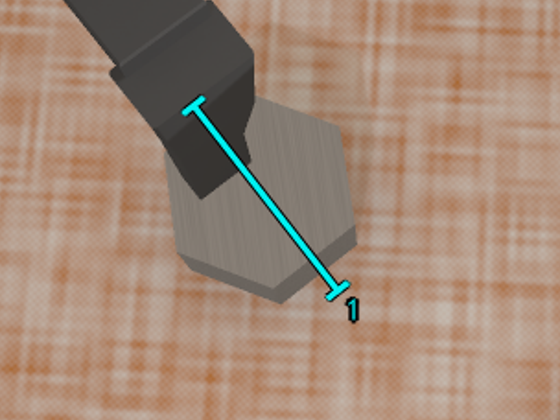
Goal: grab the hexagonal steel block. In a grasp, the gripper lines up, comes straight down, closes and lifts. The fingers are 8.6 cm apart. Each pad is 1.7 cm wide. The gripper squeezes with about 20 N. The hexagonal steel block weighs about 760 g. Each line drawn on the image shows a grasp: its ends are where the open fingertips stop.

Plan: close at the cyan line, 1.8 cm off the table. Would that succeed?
Yes.
